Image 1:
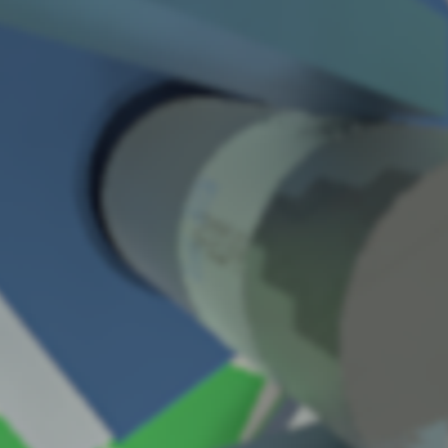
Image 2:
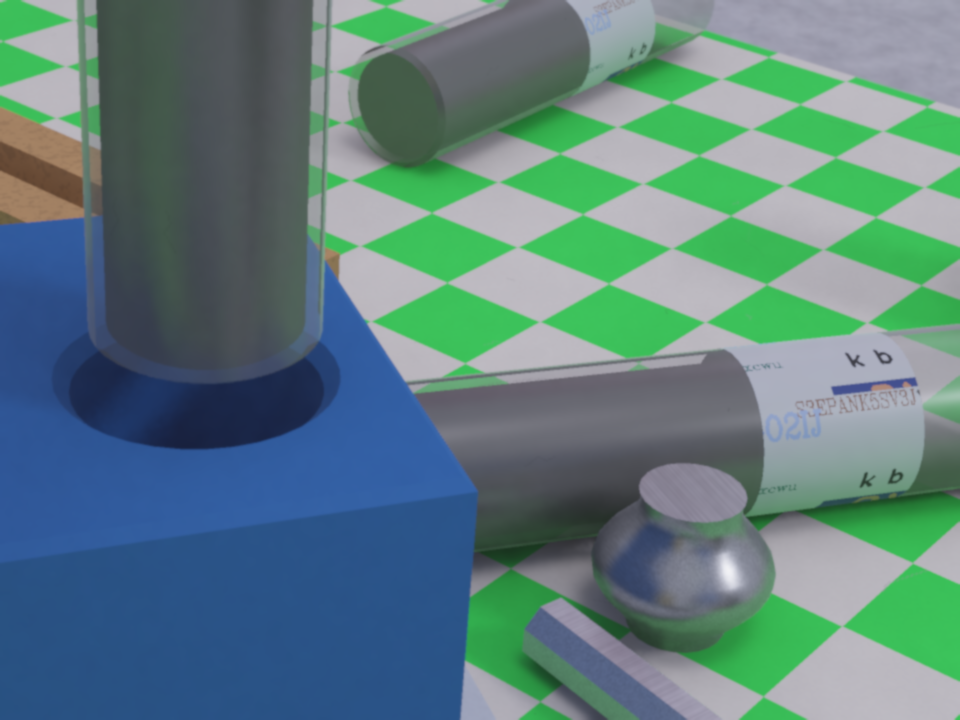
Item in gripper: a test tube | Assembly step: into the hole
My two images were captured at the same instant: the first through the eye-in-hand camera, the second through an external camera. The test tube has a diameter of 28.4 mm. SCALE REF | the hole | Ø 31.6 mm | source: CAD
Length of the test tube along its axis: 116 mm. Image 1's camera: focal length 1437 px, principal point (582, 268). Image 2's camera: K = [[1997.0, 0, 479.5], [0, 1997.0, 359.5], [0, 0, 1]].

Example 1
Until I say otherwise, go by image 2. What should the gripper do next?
It's lined up and straight, so slide it straight in.
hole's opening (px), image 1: (199, 183)
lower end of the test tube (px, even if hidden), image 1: (204, 196)
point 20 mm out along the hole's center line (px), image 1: (229, 194)
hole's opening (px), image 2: (197, 374)
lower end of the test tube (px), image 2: (206, 331)
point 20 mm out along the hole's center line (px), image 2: (196, 228)
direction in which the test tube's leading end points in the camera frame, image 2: [-0.07, 0.87, 0.49]
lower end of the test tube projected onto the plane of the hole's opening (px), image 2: (206, 378)
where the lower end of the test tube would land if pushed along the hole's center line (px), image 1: (195, 192)
